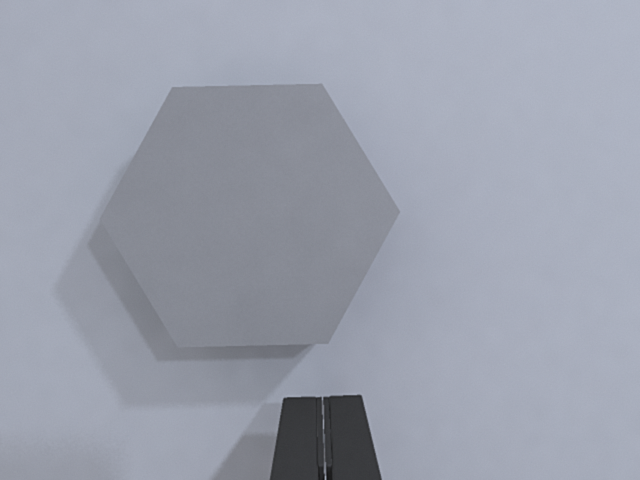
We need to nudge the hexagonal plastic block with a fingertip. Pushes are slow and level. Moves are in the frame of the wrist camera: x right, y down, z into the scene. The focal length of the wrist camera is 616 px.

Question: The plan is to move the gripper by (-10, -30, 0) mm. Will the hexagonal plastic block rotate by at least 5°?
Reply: No.

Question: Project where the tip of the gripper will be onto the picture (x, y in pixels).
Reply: (280, 289)
